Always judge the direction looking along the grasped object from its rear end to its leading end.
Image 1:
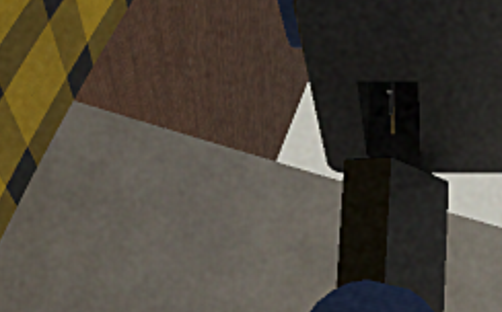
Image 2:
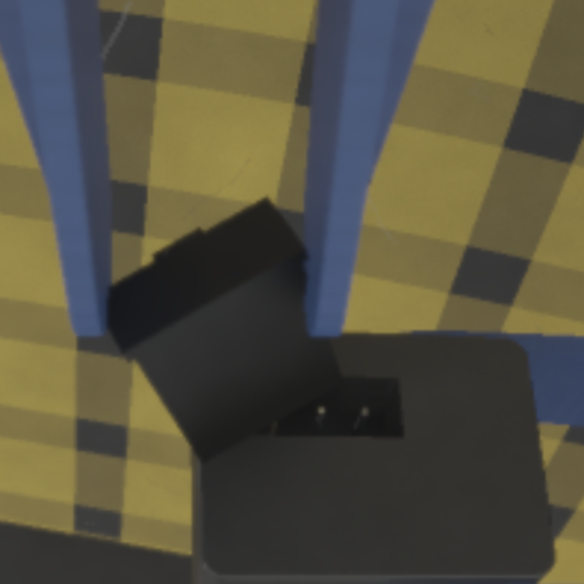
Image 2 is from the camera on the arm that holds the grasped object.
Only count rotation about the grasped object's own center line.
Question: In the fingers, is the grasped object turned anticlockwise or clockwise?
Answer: Anticlockwise
